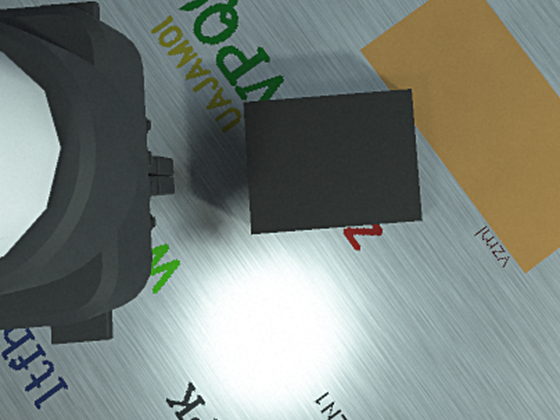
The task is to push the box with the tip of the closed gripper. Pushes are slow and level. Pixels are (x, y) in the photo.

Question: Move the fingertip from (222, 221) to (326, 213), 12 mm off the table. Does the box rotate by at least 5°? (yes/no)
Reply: yes
